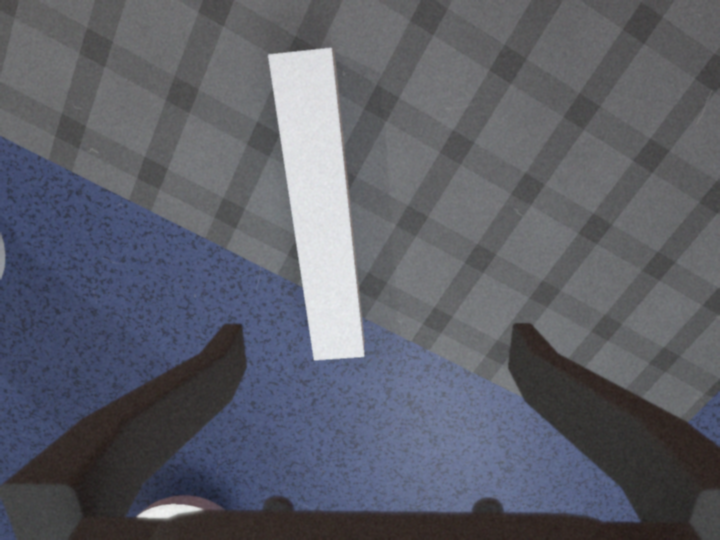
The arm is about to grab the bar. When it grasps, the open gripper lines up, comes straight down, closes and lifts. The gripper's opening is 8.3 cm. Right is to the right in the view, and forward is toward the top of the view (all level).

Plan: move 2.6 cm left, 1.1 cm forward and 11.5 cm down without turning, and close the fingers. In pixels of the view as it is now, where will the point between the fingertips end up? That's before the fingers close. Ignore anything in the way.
[324, 217]

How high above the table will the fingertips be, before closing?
1.1 cm

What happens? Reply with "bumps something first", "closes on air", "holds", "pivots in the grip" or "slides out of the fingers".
holds

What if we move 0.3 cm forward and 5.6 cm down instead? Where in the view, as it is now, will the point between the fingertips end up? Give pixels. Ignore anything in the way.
[375, 271]

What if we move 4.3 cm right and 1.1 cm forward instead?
[520, 316]

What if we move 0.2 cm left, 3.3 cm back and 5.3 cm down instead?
[369, 349]

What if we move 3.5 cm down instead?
[375, 298]

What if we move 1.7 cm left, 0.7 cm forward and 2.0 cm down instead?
[327, 299]

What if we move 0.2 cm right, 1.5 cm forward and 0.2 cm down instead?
[382, 300]

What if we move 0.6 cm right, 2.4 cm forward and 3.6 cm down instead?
[393, 239]

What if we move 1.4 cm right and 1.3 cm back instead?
[418, 381]
